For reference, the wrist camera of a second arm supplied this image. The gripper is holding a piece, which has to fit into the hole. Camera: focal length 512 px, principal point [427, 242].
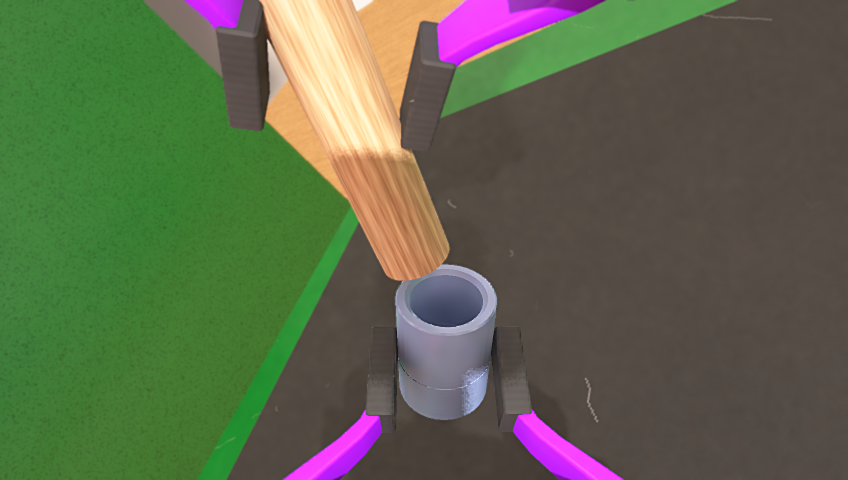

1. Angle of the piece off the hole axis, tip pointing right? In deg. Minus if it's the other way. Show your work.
Tip at [416, 256]
50 mm back along its center line: [326, 56]
If it were straight, that would be at [413, 44]
The difference has a component of 89.6 px left
At about 5.39 px/mm, that's 89.6 / 5.39 = 16.6 mm
Its back end leans asin(16.6 / 50) = 19° that way, so its tip points right
Final answer: 19
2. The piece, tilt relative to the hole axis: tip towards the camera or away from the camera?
towards
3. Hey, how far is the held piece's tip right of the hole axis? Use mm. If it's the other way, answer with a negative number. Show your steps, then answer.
Tip at [416, 256], hole at [446, 296]
Gap along the axis ≈ 6.2 mm
Pushed straight in, it lands at [416, 276]
Its miss has a component of 29.9 px left
Scale that way ≈ 4.1 px/mm
Offset = 29.9 / 4.1 = 7.3 mm
Final answer: -7.3
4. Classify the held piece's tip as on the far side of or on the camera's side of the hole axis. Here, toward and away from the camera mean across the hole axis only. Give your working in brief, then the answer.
Tip at [416, 256], hole at [446, 296]
Gap along the axis ≈ 6.2 mm
Pushed straight in, it lands at [416, 276]
Its miss has a component of 19.7 px away from the camera
Scale that way ≈ 2.79 px/mm
Offset = 19.7 / 2.79 = 7.1 mm
Final answer: far side
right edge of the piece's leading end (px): [449, 247]
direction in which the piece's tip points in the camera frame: [0.33, 0.77, 0.54]
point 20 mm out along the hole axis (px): [448, 228]
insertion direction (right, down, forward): [0.00, 0.79, 0.61]
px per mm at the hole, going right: 4.2
